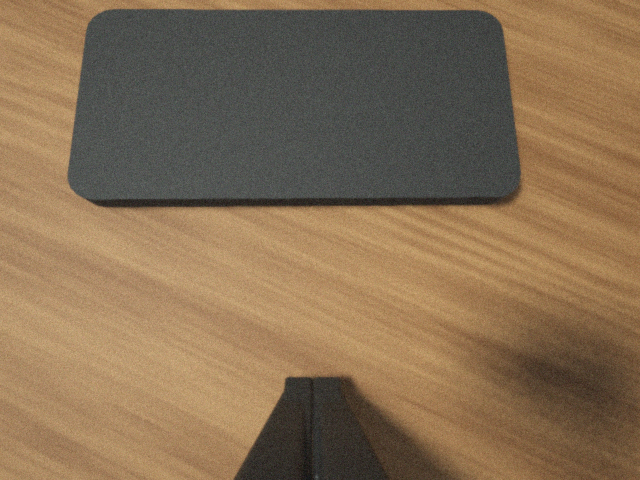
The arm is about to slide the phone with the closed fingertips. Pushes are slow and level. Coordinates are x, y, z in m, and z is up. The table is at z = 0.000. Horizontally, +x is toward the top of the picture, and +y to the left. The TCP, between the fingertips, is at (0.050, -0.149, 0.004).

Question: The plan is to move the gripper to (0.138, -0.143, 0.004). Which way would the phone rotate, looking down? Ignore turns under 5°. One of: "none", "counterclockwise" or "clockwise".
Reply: none
